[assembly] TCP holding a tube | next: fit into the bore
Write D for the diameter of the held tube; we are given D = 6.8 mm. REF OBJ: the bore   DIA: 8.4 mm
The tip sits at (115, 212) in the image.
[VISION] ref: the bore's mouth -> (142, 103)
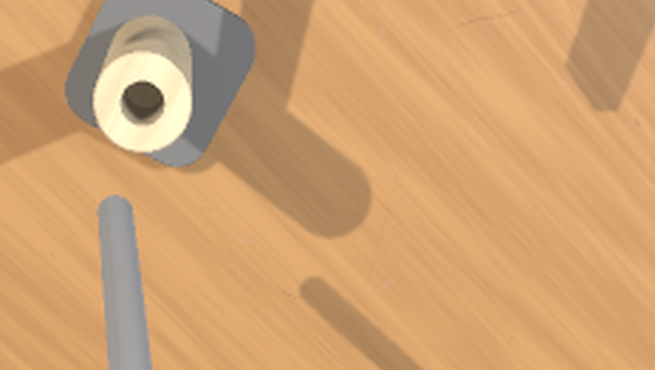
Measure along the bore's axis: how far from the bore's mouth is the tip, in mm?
Hard to tell when looking along the axis: about 0 to 25 mm. A look from the side would settle it.
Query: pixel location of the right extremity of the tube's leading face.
(133, 211)
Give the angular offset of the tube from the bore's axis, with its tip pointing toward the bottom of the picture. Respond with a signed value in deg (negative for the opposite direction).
-8
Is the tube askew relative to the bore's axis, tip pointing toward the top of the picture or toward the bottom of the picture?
Up
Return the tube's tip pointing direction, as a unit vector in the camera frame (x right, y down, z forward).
[-0.08, -0.55, 0.83]
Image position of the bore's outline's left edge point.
(120, 103)
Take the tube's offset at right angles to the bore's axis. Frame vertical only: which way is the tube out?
Toward the bottom
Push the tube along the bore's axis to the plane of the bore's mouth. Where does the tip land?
(115, 209)
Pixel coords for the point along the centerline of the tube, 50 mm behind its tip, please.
(126, 328)
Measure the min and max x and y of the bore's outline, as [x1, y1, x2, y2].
[120, 80, 164, 126]
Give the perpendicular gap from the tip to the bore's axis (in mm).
20.7 mm
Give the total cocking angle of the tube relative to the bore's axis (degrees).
10°
